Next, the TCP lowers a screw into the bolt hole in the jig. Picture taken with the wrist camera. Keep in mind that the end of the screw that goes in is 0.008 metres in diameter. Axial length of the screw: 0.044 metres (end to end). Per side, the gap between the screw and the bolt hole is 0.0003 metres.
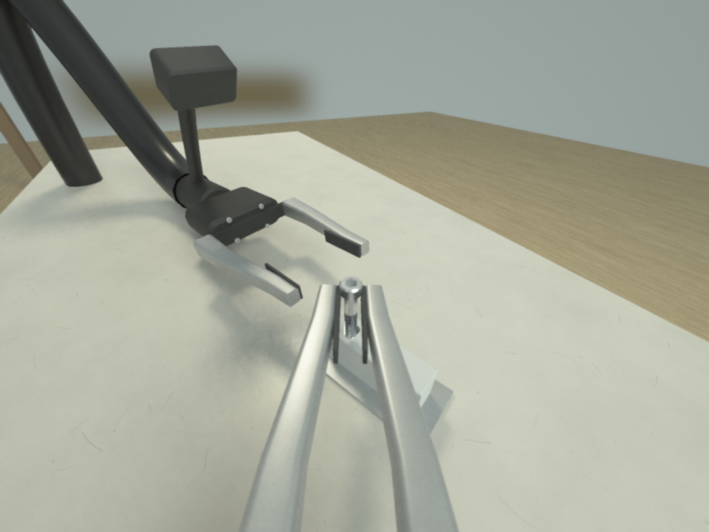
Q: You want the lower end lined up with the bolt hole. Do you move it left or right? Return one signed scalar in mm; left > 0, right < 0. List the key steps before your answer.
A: Lower end at (350, 333), bolt hole at (353, 329)
Gap along the axis ≈ 6.2 mm
Pushed straight in, it lands at (350, 340)
Its miss has a component of 3.0 px left
Scale that way ≈ 1.52 px/mm
Offset = 3.0 / 1.52 = 2.0 mm
So: -2.0
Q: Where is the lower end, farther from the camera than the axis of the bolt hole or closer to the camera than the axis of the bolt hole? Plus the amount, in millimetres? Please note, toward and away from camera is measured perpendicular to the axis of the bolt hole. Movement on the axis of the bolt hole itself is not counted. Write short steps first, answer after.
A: Lower end at (350, 333), bolt hole at (353, 329)
Gap along the axis ≈ 6.2 mm
Pushed straight in, it lands at (350, 340)
Its miss has a component of 10.6 px closer to the camera
Scale that way ≈ 1.22 px/mm
Offset = 10.6 / 1.22 = 8.7 mm
So: Closer, 8.7 mm
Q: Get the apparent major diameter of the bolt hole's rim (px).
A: 13 px
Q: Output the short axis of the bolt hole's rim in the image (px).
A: 10 px
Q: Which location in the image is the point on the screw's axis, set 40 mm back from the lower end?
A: (350, 287)
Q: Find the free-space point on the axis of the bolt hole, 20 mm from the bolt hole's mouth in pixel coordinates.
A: (354, 308)
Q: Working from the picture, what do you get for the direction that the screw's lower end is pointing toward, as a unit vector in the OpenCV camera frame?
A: [-0.01, 0.78, 0.63]
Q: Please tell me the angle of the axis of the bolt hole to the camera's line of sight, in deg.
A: 40°
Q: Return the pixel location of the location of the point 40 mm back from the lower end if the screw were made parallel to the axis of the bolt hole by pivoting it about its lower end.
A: (351, 286)
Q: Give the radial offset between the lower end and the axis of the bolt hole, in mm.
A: 8.9 mm
